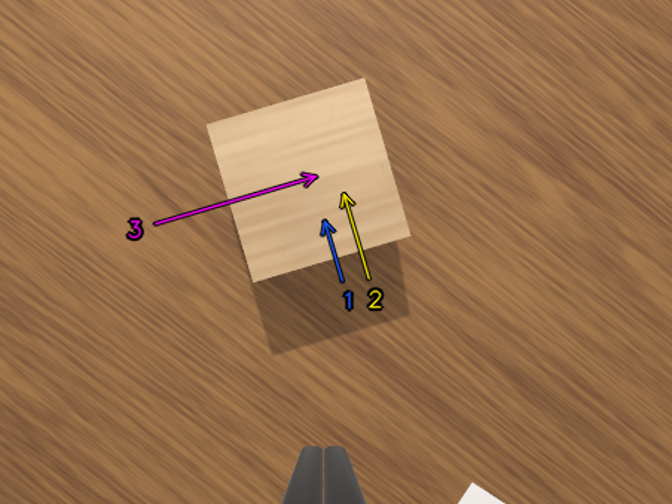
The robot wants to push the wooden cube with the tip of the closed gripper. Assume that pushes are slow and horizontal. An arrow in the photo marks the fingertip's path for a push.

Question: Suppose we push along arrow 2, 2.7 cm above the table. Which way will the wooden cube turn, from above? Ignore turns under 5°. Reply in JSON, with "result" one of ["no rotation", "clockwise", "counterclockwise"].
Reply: {"result": "counterclockwise"}
